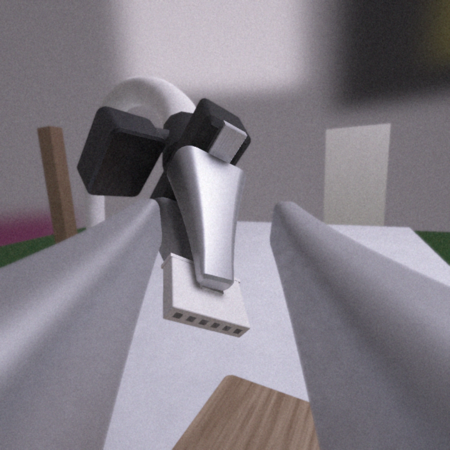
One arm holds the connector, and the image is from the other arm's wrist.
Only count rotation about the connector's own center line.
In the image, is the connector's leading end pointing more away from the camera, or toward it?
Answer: toward
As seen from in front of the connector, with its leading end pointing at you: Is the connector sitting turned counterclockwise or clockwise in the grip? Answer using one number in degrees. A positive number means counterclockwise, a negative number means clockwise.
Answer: -5.6
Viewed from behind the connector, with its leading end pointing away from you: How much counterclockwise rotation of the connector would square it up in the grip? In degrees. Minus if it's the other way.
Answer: -5.6
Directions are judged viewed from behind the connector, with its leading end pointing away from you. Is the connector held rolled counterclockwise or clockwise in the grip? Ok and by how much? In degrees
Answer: 5.6 degrees counterclockwise
